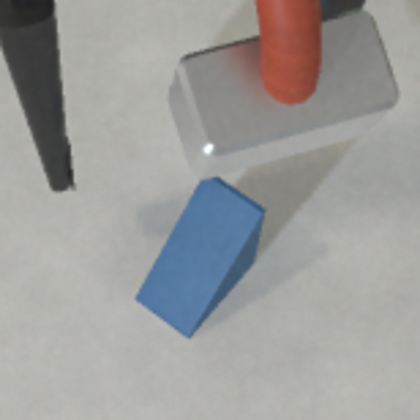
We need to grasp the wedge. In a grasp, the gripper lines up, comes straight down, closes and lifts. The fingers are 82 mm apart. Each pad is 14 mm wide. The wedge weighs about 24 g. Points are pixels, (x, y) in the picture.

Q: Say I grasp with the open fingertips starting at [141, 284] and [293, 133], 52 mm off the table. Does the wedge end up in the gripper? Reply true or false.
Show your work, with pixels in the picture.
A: Way in: clear.
Between the pads: nothing. They close 9 mm short of it.
Answer: false
